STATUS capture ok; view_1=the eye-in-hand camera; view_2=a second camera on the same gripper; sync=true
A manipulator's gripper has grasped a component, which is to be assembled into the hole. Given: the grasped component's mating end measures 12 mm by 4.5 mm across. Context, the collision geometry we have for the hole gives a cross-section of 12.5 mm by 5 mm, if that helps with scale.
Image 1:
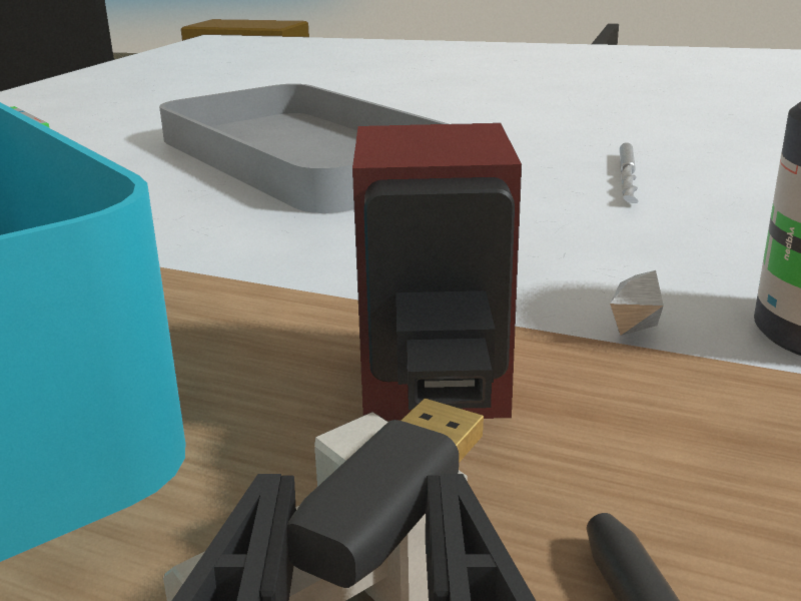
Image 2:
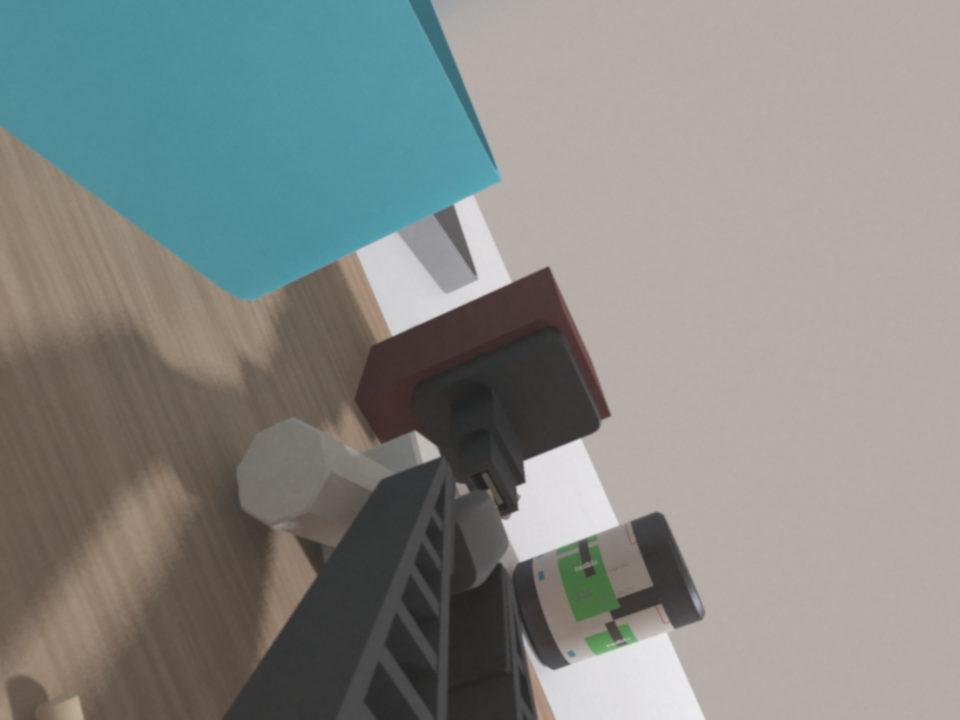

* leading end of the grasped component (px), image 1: [453, 416]
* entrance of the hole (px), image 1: [449, 389]
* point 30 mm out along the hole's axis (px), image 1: [461, 486]
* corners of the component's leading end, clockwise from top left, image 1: [424, 397], [484, 415], [483, 436], [423, 418]
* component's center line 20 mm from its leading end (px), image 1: [398, 473]
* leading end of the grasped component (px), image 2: [490, 516]
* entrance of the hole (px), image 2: [489, 492]
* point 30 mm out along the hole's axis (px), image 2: [492, 580]
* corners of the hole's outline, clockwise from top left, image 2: [468, 476], [487, 468], [509, 507], [490, 515]
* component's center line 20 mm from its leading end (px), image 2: [473, 532]
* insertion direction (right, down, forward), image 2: [0.00, -0.42, 0.91]
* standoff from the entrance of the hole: 0.009 m
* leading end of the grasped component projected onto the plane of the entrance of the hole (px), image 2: [489, 492]
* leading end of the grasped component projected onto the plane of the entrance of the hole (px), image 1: [450, 389]
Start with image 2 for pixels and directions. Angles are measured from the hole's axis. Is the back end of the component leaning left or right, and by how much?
Left, 10.2°
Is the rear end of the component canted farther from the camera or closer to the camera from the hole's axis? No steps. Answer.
closer
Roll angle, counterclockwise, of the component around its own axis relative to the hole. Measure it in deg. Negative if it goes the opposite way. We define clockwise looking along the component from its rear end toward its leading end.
-1.4
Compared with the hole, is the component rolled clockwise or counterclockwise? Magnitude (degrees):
1.4 degrees clockwise
